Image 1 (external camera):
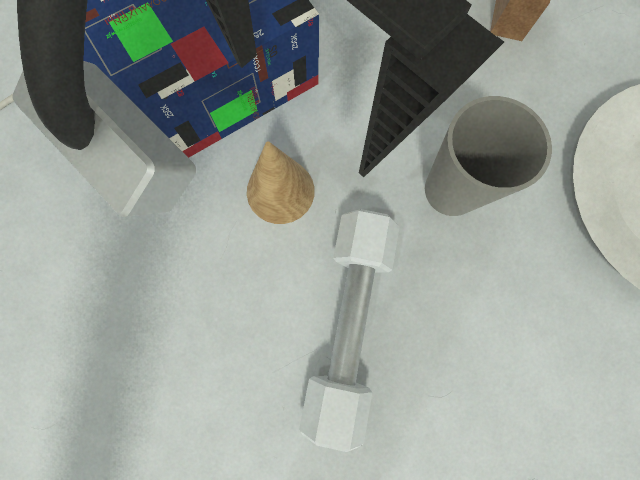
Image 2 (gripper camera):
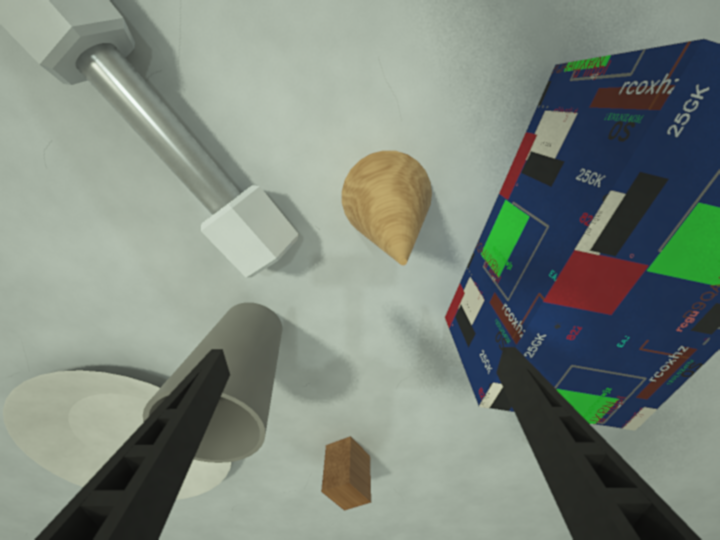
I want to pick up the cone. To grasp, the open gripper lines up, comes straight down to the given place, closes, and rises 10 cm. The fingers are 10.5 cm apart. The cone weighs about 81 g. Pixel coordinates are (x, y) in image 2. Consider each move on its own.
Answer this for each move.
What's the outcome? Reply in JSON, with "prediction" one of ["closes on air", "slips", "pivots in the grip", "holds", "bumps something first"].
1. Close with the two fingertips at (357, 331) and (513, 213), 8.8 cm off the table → {"prediction": "closes on air"}
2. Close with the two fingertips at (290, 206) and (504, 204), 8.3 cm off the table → {"prediction": "closes on air"}
